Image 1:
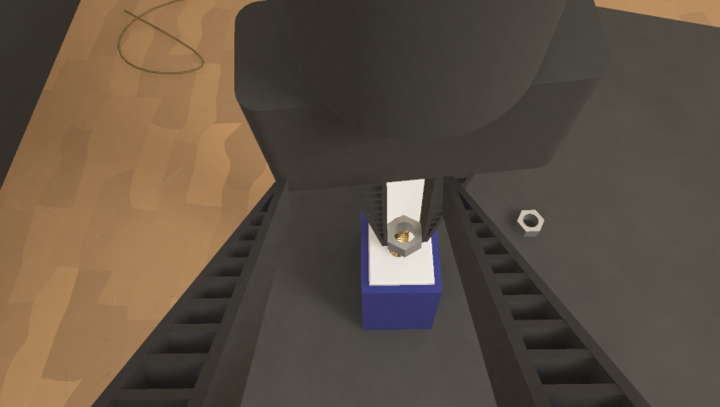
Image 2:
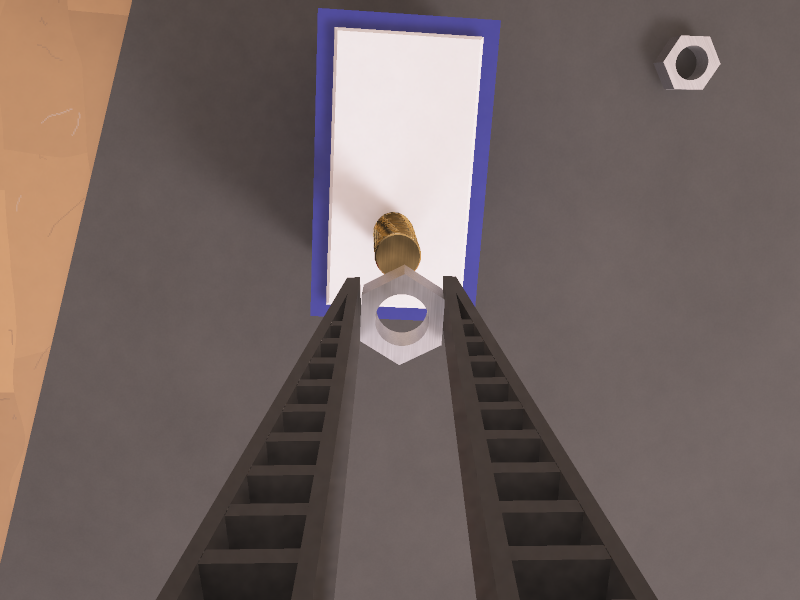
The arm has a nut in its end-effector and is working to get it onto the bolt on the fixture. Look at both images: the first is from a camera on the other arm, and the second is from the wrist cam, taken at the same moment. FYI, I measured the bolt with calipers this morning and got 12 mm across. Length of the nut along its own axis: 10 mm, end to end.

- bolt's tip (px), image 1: (400, 225)
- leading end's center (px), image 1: (404, 240)
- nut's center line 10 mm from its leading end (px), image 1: (404, 232)
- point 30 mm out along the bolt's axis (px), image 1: (402, 200)
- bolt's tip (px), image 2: (398, 256)
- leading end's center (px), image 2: (401, 308)
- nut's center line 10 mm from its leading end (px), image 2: (401, 320)
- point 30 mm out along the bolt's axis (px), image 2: (403, 287)
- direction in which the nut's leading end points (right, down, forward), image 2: [0.00, -0.27, 0.96]
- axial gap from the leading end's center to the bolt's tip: 0.48 cm
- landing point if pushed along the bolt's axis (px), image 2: (400, 302)
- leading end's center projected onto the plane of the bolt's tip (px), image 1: (403, 243)
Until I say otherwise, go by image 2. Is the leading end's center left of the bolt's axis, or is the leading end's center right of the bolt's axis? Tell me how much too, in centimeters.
right, 0.07 cm
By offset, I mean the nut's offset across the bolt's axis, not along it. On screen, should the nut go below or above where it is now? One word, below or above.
above
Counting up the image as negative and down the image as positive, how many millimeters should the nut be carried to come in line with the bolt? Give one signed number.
-12.0 mm
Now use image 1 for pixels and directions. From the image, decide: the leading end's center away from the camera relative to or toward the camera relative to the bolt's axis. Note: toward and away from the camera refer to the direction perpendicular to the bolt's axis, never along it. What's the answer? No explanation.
toward
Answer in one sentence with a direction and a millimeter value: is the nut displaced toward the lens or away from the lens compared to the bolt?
It is displaced 11.6 mm toward the lens.
